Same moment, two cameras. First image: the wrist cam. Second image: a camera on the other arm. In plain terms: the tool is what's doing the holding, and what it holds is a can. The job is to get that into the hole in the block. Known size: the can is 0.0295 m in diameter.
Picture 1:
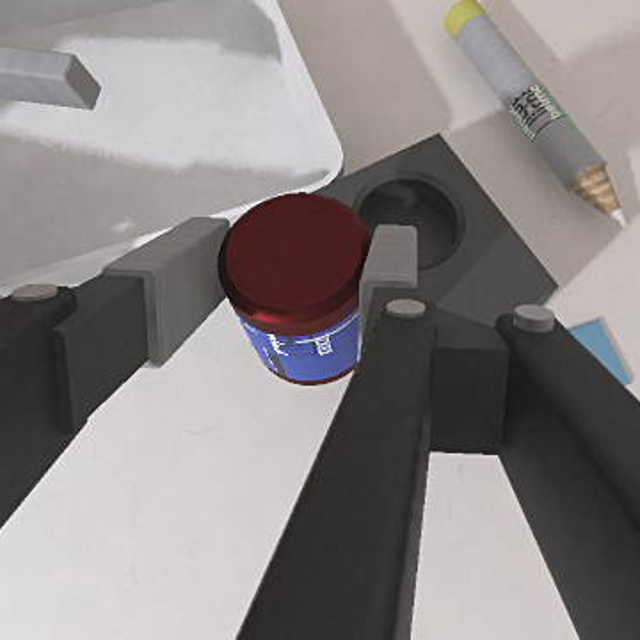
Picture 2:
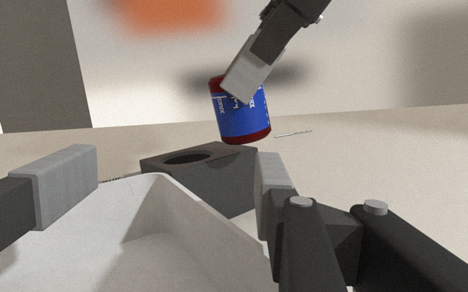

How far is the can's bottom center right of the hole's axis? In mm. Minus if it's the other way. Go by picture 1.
-23

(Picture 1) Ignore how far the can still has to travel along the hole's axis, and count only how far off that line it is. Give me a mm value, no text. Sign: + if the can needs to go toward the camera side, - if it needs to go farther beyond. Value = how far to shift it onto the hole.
-38

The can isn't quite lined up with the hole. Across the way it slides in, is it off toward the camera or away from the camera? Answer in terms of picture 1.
toward

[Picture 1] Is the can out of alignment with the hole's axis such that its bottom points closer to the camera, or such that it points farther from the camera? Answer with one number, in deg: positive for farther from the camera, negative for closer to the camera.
-6

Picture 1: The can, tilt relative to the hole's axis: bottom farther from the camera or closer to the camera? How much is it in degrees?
Closer, 6°
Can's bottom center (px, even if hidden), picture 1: [317, 328]
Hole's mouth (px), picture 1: [408, 218]
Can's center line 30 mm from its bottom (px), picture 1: [299, 267]
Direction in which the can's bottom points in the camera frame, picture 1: [-0.02, 0.58, 0.82]
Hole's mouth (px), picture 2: [186, 156]
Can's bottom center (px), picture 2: [247, 137]
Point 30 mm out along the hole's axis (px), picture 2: [180, 111]
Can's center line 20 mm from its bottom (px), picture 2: [239, 104]
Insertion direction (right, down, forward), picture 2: [0.12, 0.97, 0.20]
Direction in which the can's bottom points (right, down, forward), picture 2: [0.21, 0.94, 0.27]
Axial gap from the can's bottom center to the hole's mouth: 12 mm
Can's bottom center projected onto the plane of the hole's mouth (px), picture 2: [249, 157]
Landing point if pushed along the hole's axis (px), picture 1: [319, 342]
